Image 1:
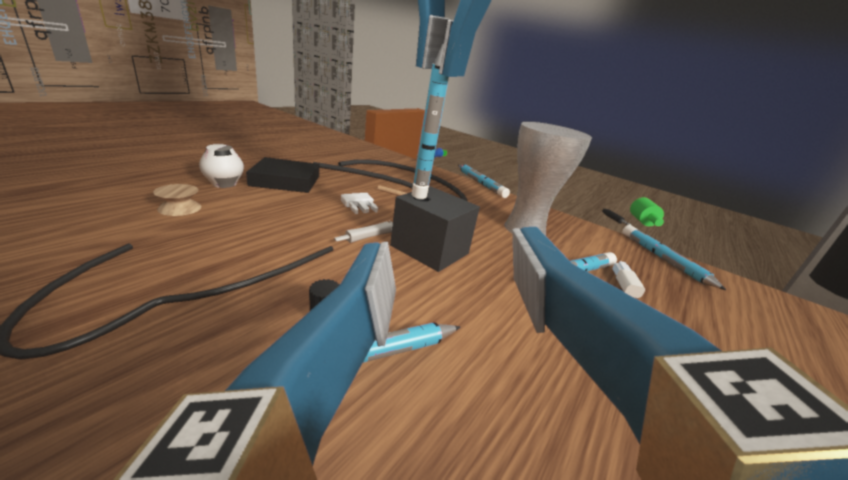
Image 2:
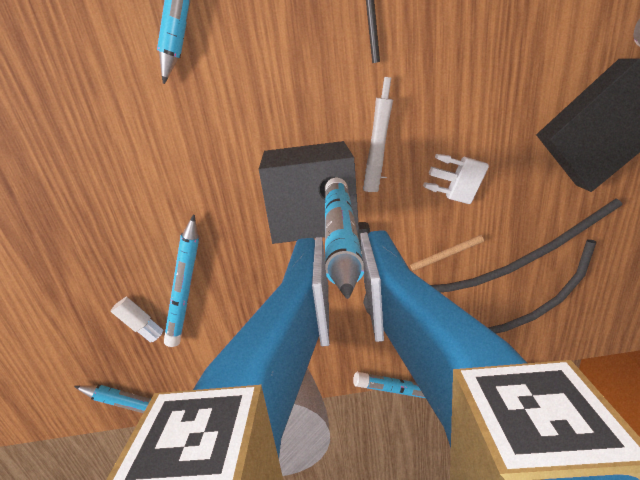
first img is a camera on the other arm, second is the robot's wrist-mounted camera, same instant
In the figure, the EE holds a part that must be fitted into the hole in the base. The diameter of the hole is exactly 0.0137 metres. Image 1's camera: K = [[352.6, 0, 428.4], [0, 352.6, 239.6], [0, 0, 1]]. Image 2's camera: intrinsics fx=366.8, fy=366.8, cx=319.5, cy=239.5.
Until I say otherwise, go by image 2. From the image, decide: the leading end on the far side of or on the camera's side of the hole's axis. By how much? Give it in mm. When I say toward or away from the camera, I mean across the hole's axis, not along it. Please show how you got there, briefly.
Image 2: leading end at [336, 188], hole at [331, 189]
Image 1: leading end at [419, 195], hole at [421, 198]
Let g be the gap along the axis, d the offset away from image 2's camera, and s the offset to the right in image 2
s ≈ 2.8 mm
In image 2 it looks 0.2 mm out along the axis: 0.33 g + 0.95 d - 0.02 s = 0.2
In image 1 it looks 1.4 mm out along the axis: 0.93 g + 0.34 d + 0.15 s = 1.4
Solving: g = 1.1 mm, d = -0.1 mm
So: camera's side, 0.1 mm
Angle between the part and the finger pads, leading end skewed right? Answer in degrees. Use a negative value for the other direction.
0
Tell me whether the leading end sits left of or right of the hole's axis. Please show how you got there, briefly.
Leading end at [336, 188], hole at [331, 189]
Gap along the axis ≈ 1.1 mm
Pushed straight in, it lands at [336, 187]
Its miss has a component of 4.8 px right
Scale that way ≈ 1.73 px/mm
Offset = 4.8 / 1.73 = 2.8 mm
So: right
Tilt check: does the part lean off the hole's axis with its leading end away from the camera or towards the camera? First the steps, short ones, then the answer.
If it were straight, the part would be seen about 19° from end-on
It's seen about 15° from end-on
Its back end leans 19 - 15 = 4° towards the camera, so its leading end points away from the camera
So: away
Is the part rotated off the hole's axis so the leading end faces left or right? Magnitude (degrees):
right, 4 degrees
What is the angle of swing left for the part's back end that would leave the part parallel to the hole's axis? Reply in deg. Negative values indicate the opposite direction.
-4
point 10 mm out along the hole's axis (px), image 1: [423, 186]
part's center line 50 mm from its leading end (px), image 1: [429, 137]
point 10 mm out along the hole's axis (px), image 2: [333, 194]
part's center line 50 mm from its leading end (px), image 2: [339, 216]
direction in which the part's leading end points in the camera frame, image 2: [0.01, -0.39, 0.92]
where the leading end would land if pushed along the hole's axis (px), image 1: [418, 197]
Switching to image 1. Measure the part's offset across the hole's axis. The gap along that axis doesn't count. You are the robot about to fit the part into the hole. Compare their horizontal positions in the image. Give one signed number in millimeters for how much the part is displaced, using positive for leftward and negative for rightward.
+2.6 mm
